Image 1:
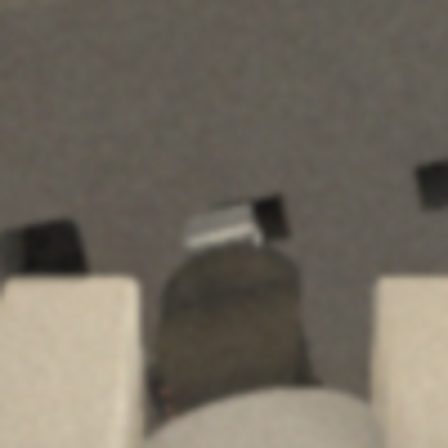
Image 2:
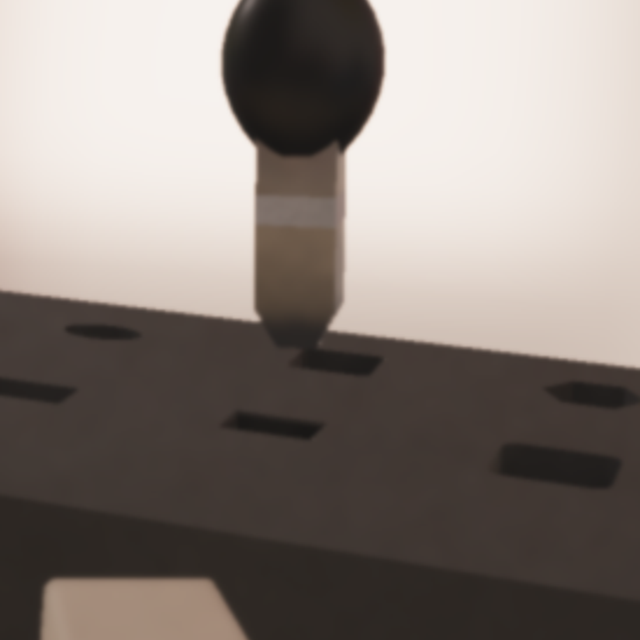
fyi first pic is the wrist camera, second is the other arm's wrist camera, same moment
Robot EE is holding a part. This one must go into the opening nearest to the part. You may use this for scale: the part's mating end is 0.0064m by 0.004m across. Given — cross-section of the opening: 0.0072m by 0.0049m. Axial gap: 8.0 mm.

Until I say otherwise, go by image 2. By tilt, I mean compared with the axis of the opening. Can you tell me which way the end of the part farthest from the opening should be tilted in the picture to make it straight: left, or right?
Right

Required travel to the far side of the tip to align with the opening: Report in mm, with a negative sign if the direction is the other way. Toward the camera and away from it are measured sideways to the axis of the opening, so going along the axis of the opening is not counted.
+4

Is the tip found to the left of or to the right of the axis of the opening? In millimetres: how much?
right, 2 mm

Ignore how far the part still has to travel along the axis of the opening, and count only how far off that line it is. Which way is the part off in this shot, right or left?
It's off to the right.
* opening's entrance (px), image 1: (251, 222)
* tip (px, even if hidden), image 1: (221, 220)
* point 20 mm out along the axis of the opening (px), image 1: (253, 289)
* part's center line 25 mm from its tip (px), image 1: (231, 303)
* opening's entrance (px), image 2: (272, 425)
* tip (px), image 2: (298, 345)
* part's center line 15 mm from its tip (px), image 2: (300, 161)
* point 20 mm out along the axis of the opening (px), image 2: (288, 189)
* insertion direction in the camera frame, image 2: [-0.01, 0.97, 0.25]
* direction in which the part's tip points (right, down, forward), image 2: [0.05, 0.97, 0.25]
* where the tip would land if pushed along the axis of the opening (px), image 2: (291, 440)
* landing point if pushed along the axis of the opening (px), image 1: (221, 196)

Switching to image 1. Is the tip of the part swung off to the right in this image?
No.

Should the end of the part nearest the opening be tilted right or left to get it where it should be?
right

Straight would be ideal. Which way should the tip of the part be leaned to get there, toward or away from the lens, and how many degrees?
Toward the lens, 2°

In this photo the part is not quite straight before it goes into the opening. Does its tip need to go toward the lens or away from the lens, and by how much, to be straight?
Toward the lens, 2°
